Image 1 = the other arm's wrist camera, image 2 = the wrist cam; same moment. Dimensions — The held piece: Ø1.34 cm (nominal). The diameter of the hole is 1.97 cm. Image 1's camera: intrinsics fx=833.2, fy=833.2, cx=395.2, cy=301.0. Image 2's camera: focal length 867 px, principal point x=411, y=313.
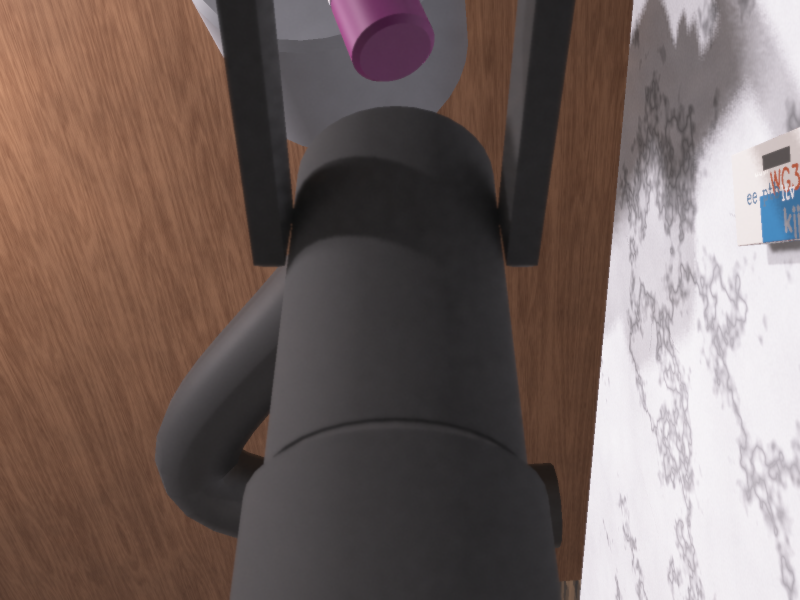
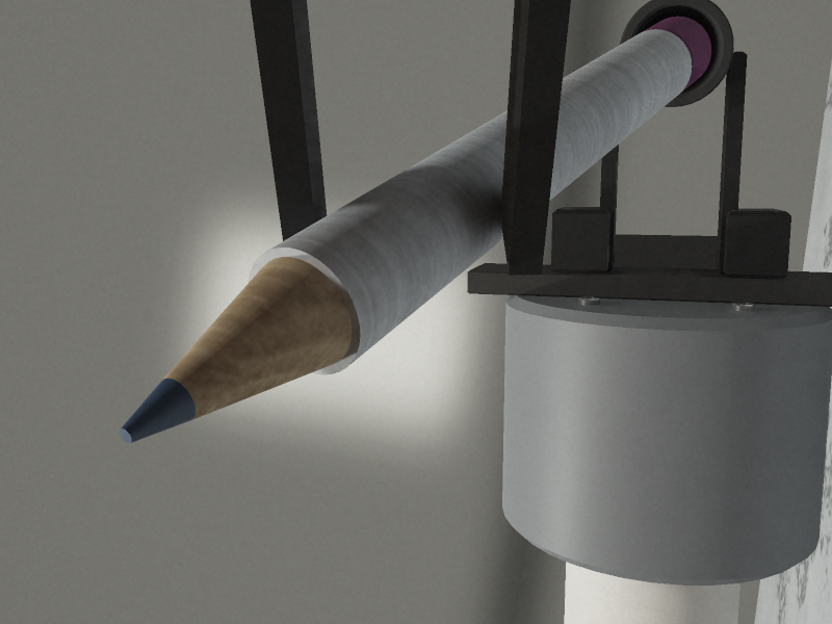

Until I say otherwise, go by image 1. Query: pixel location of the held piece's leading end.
x=395, y=53
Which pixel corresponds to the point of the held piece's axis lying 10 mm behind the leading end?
x=376, y=10
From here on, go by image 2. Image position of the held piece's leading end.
x=678, y=50
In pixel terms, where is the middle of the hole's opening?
x=675, y=50
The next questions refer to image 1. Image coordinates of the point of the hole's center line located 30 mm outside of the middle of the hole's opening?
x=395, y=54
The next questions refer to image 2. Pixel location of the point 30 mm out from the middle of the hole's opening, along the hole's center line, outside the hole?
x=678, y=51
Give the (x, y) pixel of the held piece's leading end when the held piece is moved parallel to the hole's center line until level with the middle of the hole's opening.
x=675, y=49
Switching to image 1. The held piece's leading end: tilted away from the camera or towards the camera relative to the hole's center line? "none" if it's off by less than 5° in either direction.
Away
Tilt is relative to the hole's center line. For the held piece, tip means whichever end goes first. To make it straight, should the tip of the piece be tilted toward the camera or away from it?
The tip should be tilted 11° toward the camera.
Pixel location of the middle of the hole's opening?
x=395, y=185
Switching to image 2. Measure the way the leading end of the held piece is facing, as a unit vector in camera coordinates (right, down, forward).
[0.52, -0.43, 0.73]
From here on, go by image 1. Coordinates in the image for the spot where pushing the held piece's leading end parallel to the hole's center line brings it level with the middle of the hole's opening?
x=395, y=186
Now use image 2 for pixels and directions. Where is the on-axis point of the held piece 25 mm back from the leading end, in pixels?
x=635, y=80
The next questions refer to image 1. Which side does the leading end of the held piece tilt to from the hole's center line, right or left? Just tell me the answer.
Right
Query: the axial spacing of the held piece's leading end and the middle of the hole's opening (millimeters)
31
